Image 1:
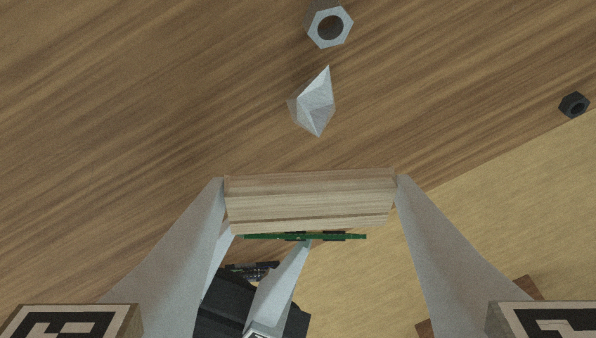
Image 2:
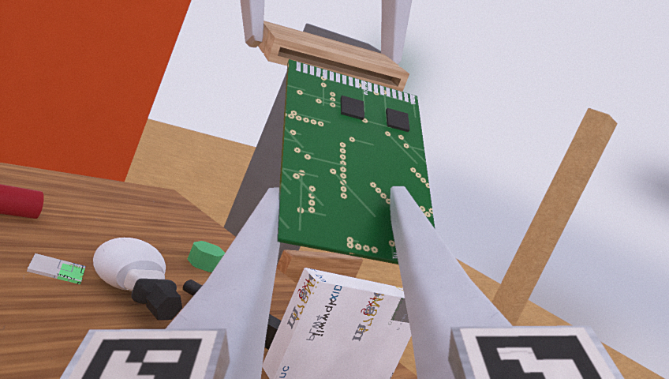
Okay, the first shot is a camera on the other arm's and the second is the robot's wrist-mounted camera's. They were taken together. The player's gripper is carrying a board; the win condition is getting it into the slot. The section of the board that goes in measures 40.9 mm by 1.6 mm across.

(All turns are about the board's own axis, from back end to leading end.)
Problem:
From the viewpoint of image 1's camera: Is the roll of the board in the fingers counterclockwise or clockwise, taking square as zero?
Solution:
counterclockwise
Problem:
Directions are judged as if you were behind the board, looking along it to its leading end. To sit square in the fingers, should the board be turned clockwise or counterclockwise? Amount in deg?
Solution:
22° counterclockwise
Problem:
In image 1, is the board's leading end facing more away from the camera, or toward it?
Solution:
toward
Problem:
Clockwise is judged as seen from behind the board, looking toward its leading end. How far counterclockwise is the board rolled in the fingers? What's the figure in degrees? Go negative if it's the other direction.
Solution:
-22
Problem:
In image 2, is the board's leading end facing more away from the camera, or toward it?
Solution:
away
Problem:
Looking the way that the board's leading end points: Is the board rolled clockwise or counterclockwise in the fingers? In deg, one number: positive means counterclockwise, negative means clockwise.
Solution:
-22
